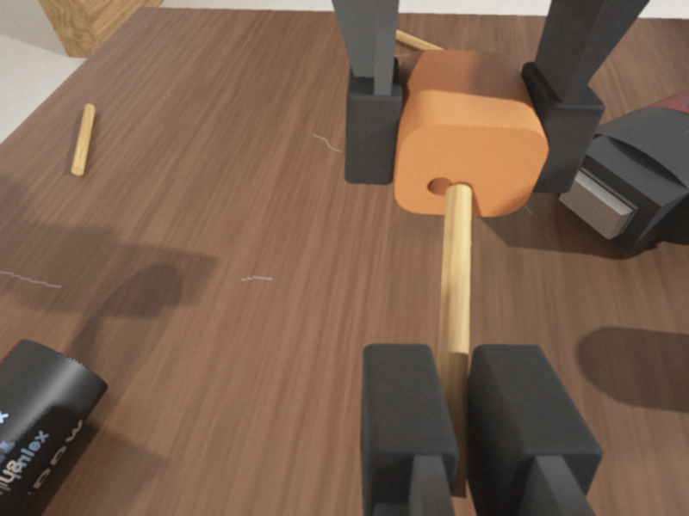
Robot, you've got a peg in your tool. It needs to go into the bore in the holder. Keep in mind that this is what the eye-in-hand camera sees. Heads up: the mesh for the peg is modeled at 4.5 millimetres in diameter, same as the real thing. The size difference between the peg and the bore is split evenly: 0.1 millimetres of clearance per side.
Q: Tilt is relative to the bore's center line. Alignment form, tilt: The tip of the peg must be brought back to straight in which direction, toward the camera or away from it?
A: The tip must be brought back 12° away from the camera.

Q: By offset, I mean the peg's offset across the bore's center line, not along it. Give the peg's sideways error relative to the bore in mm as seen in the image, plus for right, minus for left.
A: +3 mm

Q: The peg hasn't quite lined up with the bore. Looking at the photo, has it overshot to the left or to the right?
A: It has overshot to the right.

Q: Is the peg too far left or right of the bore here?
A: right

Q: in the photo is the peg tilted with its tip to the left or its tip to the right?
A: right

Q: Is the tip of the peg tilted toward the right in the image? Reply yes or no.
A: yes

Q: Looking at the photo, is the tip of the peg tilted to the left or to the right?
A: To the right.
